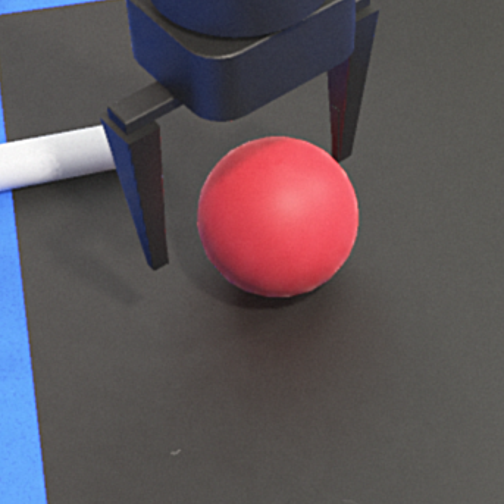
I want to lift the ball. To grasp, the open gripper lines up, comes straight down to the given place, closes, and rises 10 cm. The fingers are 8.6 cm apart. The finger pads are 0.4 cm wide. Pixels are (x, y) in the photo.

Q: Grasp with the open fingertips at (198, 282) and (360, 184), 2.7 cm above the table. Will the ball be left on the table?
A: No.
